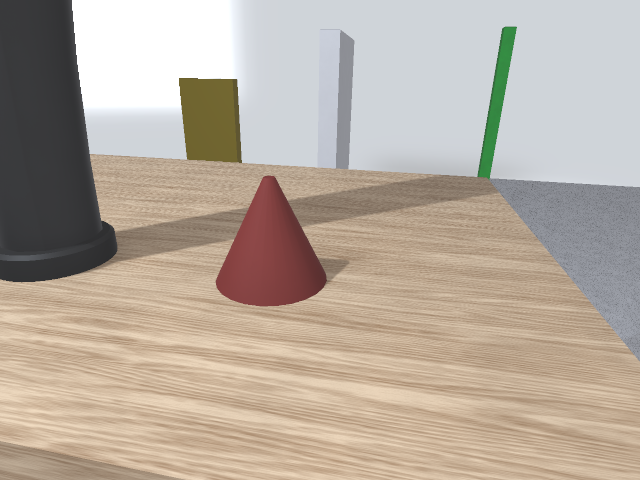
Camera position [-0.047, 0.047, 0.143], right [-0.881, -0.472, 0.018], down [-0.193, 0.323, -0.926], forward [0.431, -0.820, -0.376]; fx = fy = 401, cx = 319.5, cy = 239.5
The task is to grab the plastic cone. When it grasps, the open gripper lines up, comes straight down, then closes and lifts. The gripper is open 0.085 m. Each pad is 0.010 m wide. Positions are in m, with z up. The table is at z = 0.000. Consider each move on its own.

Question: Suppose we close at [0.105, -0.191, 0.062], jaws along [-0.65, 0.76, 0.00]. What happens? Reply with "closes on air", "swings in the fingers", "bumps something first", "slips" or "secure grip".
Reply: slips

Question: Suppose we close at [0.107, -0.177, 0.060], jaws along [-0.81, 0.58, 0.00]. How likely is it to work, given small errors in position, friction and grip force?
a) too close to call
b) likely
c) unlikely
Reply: a
